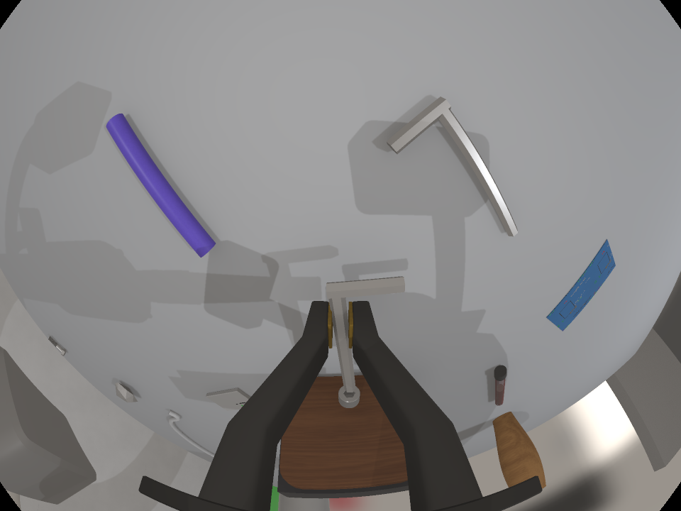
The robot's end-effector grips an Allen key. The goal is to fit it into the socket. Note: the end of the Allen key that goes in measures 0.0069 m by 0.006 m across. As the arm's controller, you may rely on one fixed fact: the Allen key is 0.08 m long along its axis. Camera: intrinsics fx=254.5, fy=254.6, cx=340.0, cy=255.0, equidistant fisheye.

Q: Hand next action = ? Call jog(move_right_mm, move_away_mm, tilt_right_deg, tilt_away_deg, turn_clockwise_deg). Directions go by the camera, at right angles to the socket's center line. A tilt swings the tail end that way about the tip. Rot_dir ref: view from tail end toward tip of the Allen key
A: jog(-0.3, 2.2, 6, 0, -3)

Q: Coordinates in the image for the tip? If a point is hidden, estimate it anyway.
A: (350, 388)

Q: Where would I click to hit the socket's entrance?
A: (349, 392)

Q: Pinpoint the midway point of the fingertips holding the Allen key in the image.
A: (340, 313)

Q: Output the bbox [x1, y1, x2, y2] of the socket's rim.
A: [343, 388, 354, 397]

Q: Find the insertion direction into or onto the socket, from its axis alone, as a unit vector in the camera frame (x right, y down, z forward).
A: [0.00, 0.86, 0.50]

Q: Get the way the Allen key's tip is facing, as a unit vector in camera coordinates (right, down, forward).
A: [0.10, 0.86, 0.50]

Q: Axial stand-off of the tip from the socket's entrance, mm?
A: 10 mm

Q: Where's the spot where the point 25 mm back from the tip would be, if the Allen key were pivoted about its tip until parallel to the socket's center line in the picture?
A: (351, 365)

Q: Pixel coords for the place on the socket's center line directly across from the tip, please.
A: (349, 385)

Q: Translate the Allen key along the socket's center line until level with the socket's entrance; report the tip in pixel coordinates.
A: (349, 395)

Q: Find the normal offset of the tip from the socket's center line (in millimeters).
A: 2
